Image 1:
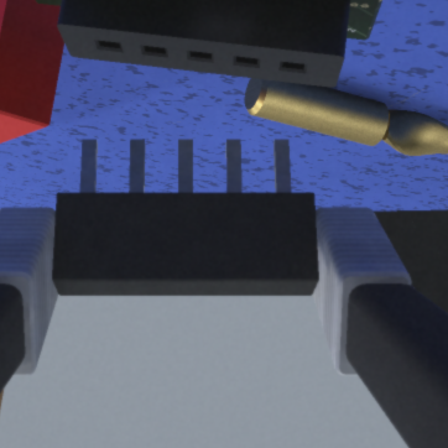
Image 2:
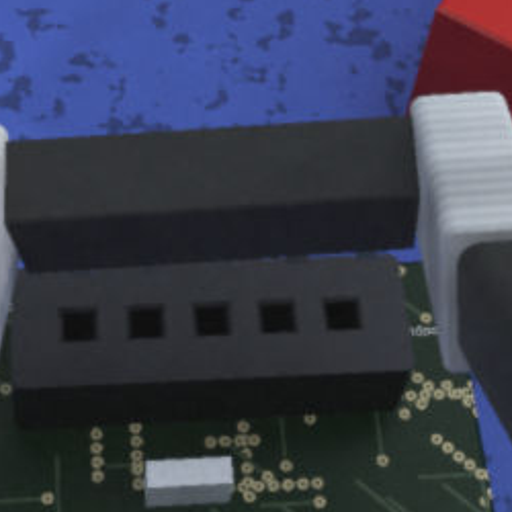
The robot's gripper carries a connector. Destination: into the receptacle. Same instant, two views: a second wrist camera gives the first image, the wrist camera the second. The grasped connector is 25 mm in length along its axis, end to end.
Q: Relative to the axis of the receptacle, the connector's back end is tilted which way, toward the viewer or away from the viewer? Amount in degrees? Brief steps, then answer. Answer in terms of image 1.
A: If it were straight, the connector would be seen about 75° from end-on
It's seen about 66° from end-on
Its back end leans 75 - 66 = 9° toward the viewer, so its leading end points away from the viewer
Answer: Toward, 9°
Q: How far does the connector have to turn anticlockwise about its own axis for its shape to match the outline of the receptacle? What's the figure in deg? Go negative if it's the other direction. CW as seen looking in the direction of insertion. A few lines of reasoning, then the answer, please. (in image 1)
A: Across its leading end, its midline runs from (82, 141) to (288, 141)
Matched to the receptacle, that would run from (83, 143) to (288, 140)
So it's rolled about 2° clockwise
Answer: 2
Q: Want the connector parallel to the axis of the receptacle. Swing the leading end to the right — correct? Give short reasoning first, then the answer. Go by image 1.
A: Leading end at (185, 141)
20 mm back along its center line: (185, 256)
If it were straight, that would be at (168, 259)
The difference has a component of 16.3 px to the right
At about 6.22 px/mm, that's 16.3 / 6.22 = 2.6 mm
Its back end leans asin(2.6 / 20) = 7° that way, so its leading end points to the left
Answer: Yes
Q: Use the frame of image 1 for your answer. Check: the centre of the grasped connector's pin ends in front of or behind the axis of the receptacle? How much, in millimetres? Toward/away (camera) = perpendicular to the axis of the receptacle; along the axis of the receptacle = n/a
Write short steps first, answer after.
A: Image 1: leading end at (185, 141), receptacle at (200, 56)
Image 2: leading end at (225, 258), receptacle at (212, 318)
Let g be the gap along the axis, d the offset away from image 1's camera, and s the offset to the right in image 1
s ≈ -0.4 mm
In image 1 it looks 14.4 mm out along the axis: 0.94 g + 0.34 d = 14.4
In image 2 it looks 6.9 mm out along the axis: 0.47 g + 0.88 d - 0.11 s = 6.9
Solving: g = 15.5 mm, d = -0.5 mm
Answer: In front, 0.5 mm
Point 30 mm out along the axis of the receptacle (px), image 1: (175, 227)
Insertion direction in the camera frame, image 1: [0.14, -0.96, 0.26]
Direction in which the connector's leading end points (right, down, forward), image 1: [0.00, -0.92, 0.40]
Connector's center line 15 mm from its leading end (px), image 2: (216, 207)
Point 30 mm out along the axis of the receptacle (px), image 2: (231, 186)
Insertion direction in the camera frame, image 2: [-0.11, 0.58, 0.81]
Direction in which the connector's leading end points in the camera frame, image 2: [0.02, 0.45, 0.89]
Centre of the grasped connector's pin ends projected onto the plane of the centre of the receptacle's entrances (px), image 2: (215, 322)
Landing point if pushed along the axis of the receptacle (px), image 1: (198, 55)
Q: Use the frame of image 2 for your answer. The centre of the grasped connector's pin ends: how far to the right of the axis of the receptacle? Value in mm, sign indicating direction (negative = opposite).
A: 0.5
